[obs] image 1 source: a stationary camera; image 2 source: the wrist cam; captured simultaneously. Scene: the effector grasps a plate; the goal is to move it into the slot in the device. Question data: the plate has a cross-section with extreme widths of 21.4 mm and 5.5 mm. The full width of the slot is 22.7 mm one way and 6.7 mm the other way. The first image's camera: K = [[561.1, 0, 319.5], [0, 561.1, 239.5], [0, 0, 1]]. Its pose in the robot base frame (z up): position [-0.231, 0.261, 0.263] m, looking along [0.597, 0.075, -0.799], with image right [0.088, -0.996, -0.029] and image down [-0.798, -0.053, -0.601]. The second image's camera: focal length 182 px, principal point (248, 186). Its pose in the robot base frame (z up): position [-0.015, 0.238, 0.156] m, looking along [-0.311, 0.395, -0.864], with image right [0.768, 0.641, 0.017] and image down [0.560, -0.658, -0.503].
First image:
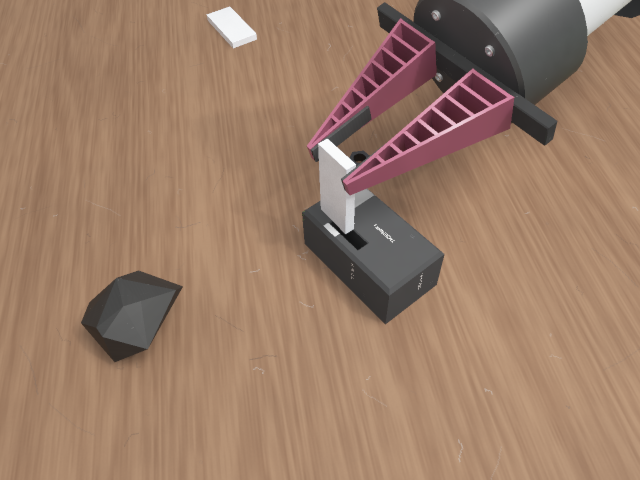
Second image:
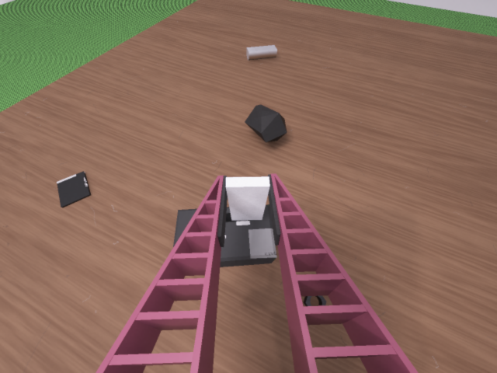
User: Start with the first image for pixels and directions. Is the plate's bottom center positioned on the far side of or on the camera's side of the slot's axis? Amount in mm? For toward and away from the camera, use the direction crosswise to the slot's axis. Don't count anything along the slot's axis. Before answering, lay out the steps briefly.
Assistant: The first image: bottom at (337, 219), slot at (348, 232)
The second image: bottom at (246, 216), slot at (232, 216)
Let g be the gap along the axis, d the offset away from the first image's camera, and s the offset to the right in the first image
s ≈ -5.9 mm
In the first image it looks 7.1 mm out along the axis: 0.61 g + 0.79 d + 0.01 s = 7.1
In the second image it looks -1.5 mm out along the axis: 0.36 g - 0.69 d - 0.63 s = -1.5
Solving: g = 1.2 mm, d = 8.2 mm
Answer: Far side, 8.2 mm
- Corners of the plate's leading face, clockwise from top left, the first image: (320, 209), (329, 204), (353, 229), (345, 234)
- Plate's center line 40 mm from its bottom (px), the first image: (336, 165)
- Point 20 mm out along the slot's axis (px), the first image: (348, 207)
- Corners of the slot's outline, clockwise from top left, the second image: (217, 213), (248, 211), (248, 220), (217, 222)
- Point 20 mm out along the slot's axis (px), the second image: (231, 205)
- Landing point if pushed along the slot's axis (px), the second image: (246, 217)
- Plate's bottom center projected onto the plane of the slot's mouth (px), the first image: (337, 220)
